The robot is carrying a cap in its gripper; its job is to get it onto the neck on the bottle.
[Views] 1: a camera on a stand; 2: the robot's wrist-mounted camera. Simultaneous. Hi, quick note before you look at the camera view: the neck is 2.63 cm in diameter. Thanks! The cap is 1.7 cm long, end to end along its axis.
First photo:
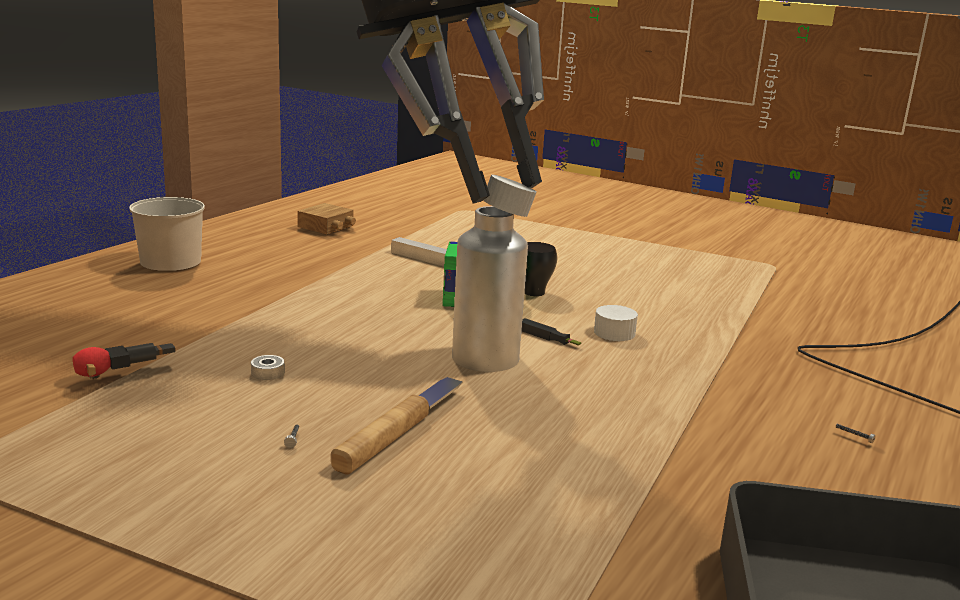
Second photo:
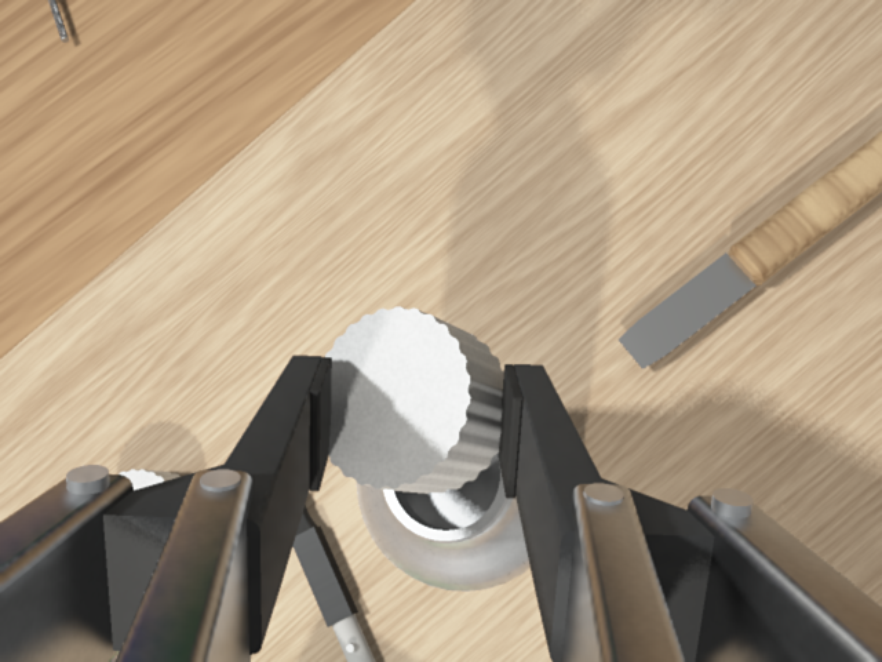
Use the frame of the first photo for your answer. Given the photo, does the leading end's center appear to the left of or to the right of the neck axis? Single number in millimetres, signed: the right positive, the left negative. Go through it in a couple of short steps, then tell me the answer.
Leading end at (504, 207), neck at (494, 211)
Gap along the axis ≈ 5.6 mm
Pushed straight on, it lands at (504, 215)
Its miss has a component of 9.8 px to the right
Scale that way ≈ 1.5 px/mm
Offset = 9.8 / 1.5 = 6.5 mm
Answer: 6.5
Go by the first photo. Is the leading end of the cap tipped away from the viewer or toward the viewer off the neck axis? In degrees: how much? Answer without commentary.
toward, 7 degrees
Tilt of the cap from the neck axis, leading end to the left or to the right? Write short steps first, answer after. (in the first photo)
Leading end at (504, 207)
10 mm back along its center line: (510, 193)
If it were straight, that would be at (505, 193)
The difference has a component of 4.4 px to the right
At about 1.52 px/mm, that's 4.4 / 1.52 = 2.9 mm
Its back end leans asin(2.9 / 10) = 17° that way, so its leading end points to the left
Answer: left
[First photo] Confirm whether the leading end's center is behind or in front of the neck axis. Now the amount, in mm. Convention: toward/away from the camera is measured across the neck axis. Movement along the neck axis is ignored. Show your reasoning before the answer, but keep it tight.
Leading end at (504, 207), neck at (494, 211)
Gap along the axis ≈ 5.6 mm
Pushed straight on, it lands at (504, 215)
Its miss has a component of 4.1 px toward the viewer
Scale that way ≈ 0.4 px/mm
Offset = 4.1 / 0.4 = 10.2 mm
Answer: in front, 10.2 mm
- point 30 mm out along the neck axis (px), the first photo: (497, 167)
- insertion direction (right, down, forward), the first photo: [-0.05, 0.93, 0.35]
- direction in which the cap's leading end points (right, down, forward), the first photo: [-0.35, 0.91, 0.23]
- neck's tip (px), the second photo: (445, 474)
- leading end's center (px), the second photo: (434, 408)
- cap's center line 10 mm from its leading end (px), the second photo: (408, 401)
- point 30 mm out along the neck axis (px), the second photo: (414, 466)
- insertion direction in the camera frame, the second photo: [0.17, 0.20, 0.97]
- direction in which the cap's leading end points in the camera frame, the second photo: [0.46, 0.21, 0.86]
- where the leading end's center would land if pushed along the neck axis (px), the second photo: (439, 412)
